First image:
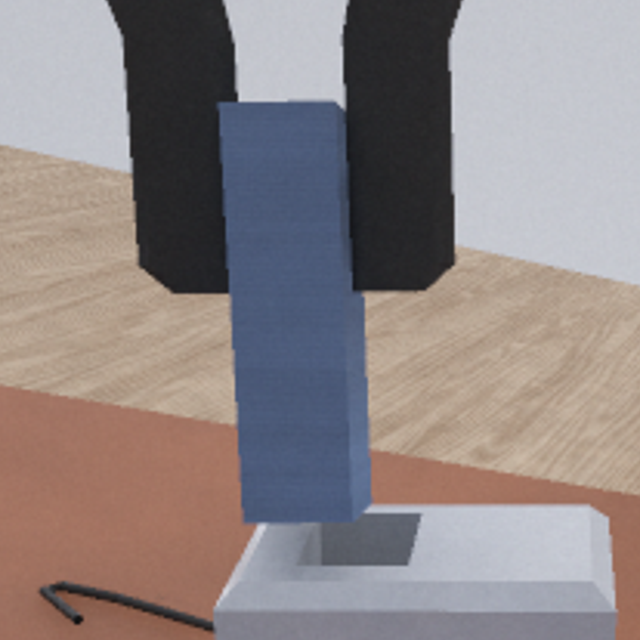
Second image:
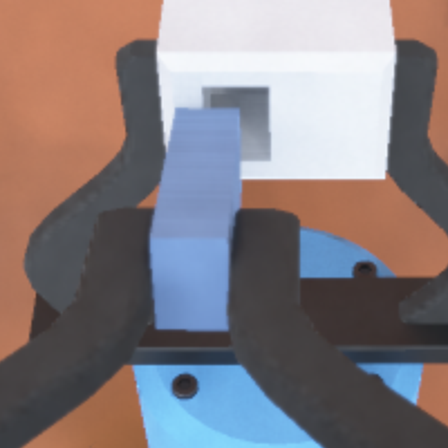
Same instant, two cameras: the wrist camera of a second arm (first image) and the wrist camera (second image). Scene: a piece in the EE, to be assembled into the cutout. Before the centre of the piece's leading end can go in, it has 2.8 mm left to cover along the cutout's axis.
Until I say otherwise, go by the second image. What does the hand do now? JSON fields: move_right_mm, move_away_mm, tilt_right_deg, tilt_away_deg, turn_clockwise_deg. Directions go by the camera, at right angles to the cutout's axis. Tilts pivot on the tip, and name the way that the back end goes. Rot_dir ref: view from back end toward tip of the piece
{"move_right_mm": 3.5, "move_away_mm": -2.3, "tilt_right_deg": 2, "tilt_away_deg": 11, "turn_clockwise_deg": 0}
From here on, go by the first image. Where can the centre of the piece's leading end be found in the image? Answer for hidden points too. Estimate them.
x=310, y=513
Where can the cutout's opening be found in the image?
x=361, y=538
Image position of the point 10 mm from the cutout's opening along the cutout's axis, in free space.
x=354, y=417
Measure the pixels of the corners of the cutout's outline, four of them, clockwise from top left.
x=318, y=513, x=421, y=513, x=408, y=566, x=295, y=566
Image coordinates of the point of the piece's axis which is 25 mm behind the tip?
x=294, y=180
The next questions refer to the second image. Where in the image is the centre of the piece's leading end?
x=209, y=150
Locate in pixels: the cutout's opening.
x=237, y=124
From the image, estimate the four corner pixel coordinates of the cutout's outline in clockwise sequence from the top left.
x=201, y=86, x=270, y=86, x=270, y=160, x=206, y=160
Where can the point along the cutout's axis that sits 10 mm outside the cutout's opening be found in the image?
x=234, y=175
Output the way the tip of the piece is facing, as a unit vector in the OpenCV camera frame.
[0.00, -0.54, 0.84]
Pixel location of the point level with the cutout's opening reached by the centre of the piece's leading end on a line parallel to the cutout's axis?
x=210, y=136
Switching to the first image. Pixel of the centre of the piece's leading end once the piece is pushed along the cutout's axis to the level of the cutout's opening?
x=312, y=546
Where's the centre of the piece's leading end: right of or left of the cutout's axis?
Left
